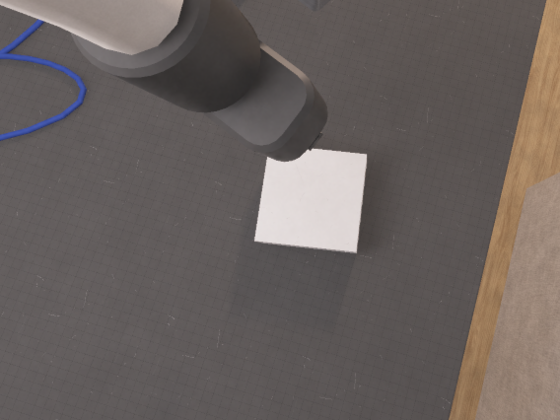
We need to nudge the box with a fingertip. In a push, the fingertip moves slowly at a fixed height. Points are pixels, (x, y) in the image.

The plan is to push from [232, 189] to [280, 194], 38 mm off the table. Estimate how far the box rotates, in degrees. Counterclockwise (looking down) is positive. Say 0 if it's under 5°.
0
